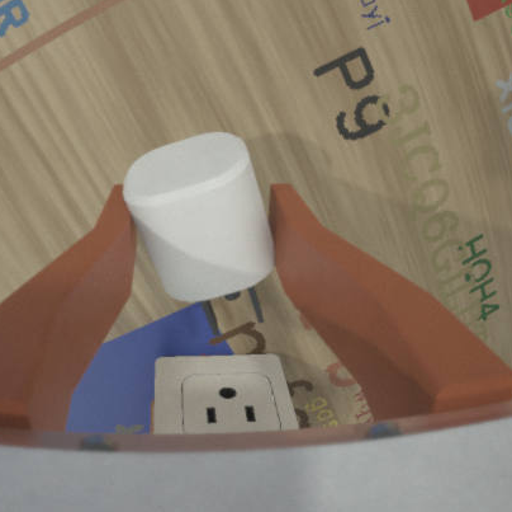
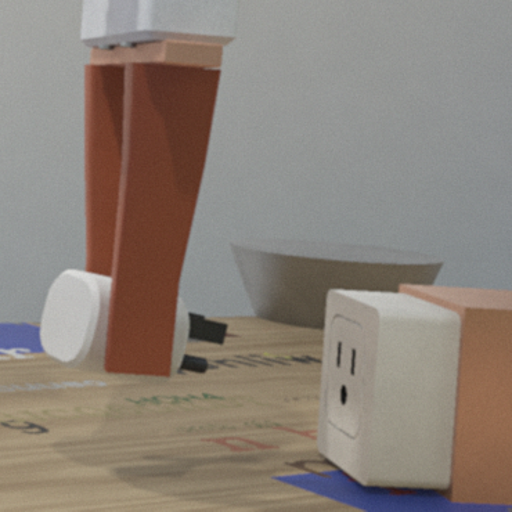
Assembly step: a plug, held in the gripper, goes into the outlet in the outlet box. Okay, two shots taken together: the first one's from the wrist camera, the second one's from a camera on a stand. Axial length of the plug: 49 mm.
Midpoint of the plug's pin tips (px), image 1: [235, 309]
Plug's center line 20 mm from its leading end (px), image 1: [216, 257]
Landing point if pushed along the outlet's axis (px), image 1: [228, 417]
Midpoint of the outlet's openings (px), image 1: [229, 404]
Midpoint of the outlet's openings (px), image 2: [344, 375]
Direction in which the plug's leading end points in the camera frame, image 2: [0.89, 0.23, 0.38]
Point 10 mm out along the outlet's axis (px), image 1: [230, 381]
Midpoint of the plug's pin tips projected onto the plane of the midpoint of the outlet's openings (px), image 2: [347, 354]
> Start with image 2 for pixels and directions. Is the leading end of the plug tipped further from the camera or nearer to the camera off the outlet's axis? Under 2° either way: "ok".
Further
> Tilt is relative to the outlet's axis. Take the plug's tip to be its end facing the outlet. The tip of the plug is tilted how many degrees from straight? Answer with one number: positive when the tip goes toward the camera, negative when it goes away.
-20°
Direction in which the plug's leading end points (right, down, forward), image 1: [0.30, 0.82, 0.48]
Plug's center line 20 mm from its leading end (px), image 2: [152, 335]
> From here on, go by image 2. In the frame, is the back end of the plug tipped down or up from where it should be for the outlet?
up
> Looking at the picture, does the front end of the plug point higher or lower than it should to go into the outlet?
lower
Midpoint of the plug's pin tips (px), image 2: [209, 346]
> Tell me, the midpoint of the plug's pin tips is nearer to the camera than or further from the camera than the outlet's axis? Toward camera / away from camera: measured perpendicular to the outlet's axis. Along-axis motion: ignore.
Nearer
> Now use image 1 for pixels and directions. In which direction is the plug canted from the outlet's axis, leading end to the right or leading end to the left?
Right
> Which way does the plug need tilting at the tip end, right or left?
Left
